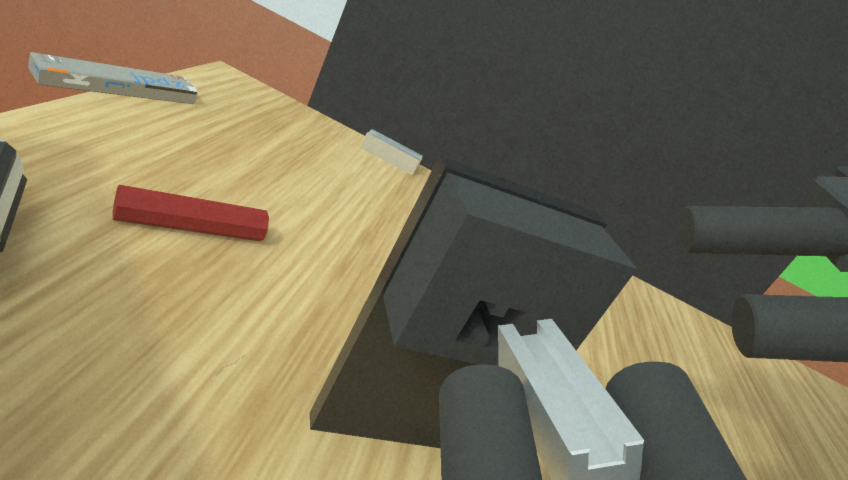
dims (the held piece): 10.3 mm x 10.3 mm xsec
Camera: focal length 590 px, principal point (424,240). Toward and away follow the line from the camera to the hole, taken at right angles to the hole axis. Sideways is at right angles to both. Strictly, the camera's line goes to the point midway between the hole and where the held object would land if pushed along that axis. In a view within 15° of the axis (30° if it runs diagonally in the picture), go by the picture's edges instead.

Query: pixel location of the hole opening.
(490,326)
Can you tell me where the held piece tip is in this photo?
(524,345)
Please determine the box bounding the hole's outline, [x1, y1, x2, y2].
[456, 301, 523, 349]
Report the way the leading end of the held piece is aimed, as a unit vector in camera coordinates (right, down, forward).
[-0.15, -0.34, 0.93]
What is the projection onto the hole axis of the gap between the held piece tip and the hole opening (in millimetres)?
15.5 mm
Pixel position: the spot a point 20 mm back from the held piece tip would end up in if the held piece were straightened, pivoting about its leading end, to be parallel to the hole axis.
(565,431)
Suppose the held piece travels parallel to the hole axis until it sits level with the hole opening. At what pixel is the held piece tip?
(500,294)
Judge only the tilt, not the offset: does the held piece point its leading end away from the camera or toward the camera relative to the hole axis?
Away
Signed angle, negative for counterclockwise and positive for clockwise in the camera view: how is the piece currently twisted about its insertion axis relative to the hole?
-27°
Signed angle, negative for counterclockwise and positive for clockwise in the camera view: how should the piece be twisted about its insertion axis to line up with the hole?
27°
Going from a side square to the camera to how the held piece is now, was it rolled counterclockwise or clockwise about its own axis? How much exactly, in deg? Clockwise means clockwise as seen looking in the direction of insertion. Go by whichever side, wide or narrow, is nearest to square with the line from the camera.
Clockwise, 27°
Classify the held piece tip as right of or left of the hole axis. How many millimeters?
Right, 4.7 mm
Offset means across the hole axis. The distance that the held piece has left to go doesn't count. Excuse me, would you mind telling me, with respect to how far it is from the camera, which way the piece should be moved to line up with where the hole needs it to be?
Farther from the camera
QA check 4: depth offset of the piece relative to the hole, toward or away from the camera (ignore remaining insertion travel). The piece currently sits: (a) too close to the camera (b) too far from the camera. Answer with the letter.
a
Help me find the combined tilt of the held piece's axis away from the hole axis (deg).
14°
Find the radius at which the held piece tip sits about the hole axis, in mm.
8.7 mm
